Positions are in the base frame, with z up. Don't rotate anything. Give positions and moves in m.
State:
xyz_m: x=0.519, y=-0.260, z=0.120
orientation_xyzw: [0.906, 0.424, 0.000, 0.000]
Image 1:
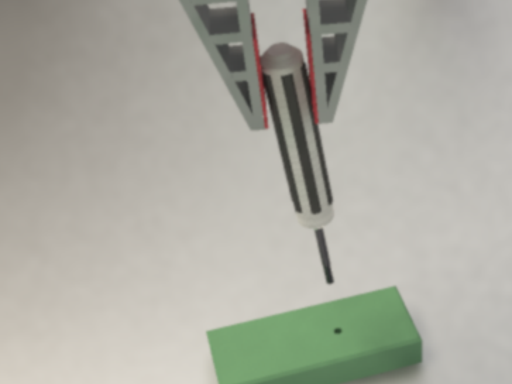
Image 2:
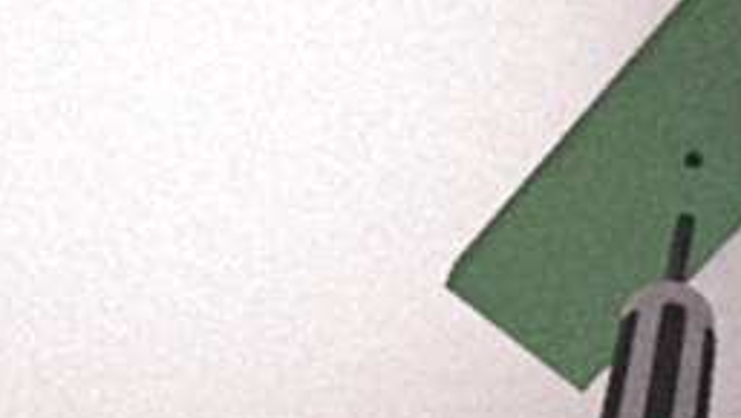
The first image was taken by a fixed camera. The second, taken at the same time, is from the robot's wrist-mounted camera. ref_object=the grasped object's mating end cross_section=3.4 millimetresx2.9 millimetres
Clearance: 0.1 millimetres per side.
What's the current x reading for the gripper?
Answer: 0.519
